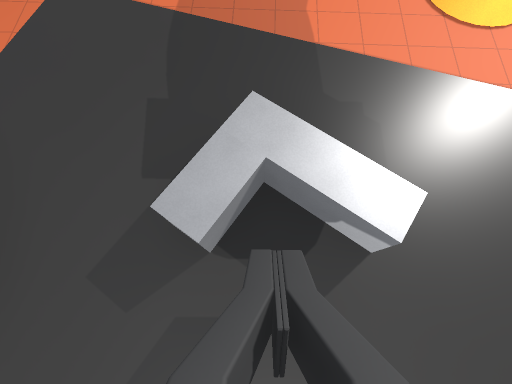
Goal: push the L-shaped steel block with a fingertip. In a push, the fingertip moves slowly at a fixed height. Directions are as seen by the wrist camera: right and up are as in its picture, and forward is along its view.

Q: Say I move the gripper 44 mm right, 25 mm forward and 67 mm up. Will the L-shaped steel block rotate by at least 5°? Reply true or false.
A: true

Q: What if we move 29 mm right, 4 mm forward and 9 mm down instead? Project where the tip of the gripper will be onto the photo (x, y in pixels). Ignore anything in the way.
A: [347, 291]

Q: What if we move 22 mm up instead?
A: [274, 214]

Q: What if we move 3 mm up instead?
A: [274, 263]
